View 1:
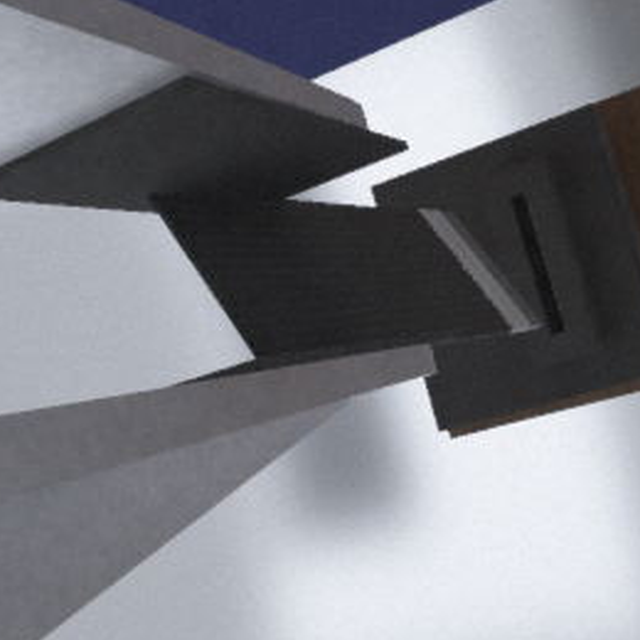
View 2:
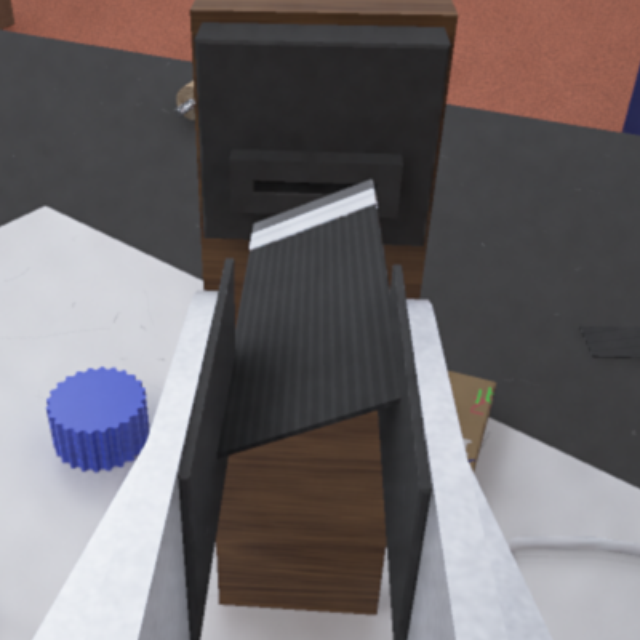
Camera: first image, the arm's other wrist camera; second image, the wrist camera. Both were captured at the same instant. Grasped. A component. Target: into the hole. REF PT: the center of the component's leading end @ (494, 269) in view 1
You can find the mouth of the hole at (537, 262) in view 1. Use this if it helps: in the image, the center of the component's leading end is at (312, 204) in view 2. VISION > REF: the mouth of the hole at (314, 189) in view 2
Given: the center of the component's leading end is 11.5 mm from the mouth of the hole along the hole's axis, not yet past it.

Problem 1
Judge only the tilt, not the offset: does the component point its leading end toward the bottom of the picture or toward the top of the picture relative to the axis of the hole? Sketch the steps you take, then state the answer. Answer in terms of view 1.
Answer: Leading end at (494, 269)
50 mm back along its center line: (270, 276)
If it were straight, that would be at (323, 262)
The difference has a component of 17.4 px toward the bottom of the picture
At about 11.2 px/mm, that's 17.4 / 11.2 = 1.6 mm
Its back end leans asin(1.6 / 50) = 2° that way, so its leading end points toward the top of the picture
Final answer: Up
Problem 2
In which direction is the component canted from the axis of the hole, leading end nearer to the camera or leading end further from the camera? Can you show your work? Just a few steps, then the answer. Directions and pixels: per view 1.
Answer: Leading end at (494, 269)
50 mm back along its center line: (270, 276)
If it were straight, that would be at (323, 262)
The difference has a component of 54.5 px further from the camera
At about 9.82 px/mm, that's 54.5 / 9.82 = 5.5 mm
Its back end leans asin(5.5 / 50) = 6° that way, so its leading end points nearer to the camera
Final answer: Nearer
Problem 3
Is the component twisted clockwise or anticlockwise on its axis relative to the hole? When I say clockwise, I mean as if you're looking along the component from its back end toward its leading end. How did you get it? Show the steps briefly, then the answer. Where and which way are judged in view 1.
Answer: Across its leading end, its midline runs from (450, 214) to (540, 326)
Matched to the hole, that would run from (473, 199) to (514, 340)
So it's rolled about 24° anticlockwise
Final answer: Anticlockwise
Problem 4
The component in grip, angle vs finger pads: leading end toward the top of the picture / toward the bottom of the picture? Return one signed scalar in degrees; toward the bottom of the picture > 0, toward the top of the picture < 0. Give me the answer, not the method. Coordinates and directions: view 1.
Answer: 1
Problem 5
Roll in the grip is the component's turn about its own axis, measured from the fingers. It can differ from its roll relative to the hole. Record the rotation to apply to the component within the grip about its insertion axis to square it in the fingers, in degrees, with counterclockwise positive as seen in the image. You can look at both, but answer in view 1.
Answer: -24°
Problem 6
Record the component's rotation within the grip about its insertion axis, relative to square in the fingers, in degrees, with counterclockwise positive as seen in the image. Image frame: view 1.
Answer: +24°
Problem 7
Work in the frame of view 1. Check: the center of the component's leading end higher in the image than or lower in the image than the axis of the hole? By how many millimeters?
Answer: Lower, 1.2 mm
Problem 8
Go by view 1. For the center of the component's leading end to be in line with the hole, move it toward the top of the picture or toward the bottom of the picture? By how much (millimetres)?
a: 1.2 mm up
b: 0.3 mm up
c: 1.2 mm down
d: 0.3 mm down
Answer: a
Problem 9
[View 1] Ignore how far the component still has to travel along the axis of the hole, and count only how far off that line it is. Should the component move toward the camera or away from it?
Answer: toward
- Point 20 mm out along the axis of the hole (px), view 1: (496, 260)
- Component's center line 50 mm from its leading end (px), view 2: (308, 378)
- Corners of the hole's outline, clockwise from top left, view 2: (253, 181), (376, 185), (375, 196), (253, 192)
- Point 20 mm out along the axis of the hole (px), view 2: (311, 249)
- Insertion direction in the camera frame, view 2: [0.08, -0.58, 0.81]
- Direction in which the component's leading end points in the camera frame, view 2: [0.07, -0.48, 0.88]
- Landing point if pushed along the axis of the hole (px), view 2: (314, 172)
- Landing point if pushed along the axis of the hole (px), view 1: (517, 269)
